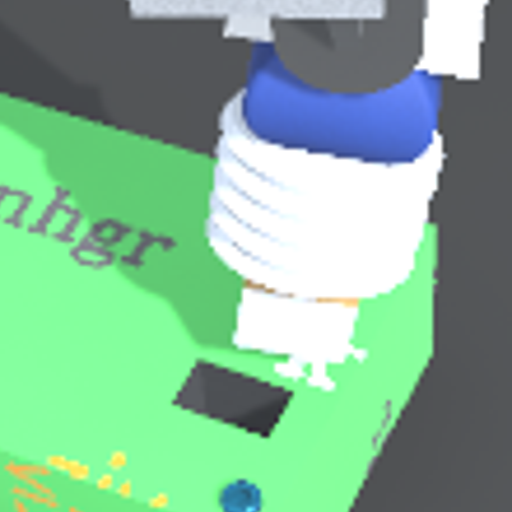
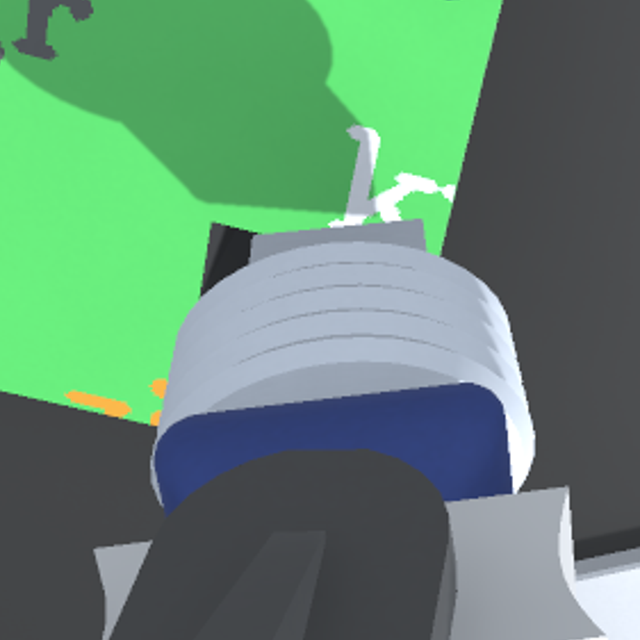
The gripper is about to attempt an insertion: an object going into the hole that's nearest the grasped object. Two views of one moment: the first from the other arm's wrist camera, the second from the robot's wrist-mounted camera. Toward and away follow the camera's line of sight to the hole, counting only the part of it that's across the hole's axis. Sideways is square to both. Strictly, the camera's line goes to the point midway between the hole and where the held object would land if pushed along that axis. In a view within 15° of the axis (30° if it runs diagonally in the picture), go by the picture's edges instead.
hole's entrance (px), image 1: [232, 397]
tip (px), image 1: [292, 332]
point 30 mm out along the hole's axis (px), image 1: [216, 264]
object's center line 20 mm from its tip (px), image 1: [312, 236]
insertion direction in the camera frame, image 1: [0.08, 0.51, 0.86]
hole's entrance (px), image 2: [284, 280]
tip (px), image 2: [344, 268]
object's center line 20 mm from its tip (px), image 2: [346, 356]
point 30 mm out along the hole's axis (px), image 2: [216, 435]
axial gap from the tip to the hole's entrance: 9.1 mm
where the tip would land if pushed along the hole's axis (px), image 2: [359, 228]
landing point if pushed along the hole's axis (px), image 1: [294, 370]

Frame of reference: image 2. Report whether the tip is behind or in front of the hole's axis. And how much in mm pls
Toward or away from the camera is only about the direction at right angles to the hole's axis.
9.3 mm in front

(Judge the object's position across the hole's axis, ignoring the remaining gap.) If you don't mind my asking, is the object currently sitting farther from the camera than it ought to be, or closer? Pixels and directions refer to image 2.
closer

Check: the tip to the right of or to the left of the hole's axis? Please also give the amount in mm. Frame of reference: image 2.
5.1 mm right

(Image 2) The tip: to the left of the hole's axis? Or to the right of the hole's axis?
right

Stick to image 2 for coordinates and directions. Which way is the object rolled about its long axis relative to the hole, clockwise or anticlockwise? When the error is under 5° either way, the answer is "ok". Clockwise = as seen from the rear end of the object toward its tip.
anticlockwise

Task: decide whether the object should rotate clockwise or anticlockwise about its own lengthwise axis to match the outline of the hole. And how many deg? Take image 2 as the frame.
18° clockwise

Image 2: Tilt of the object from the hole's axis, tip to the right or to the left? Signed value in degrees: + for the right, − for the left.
-8

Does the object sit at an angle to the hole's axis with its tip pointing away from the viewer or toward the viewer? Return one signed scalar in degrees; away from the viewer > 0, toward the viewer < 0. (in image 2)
8

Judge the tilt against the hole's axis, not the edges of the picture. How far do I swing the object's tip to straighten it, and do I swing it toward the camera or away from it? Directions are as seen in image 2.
8°, toward the camera
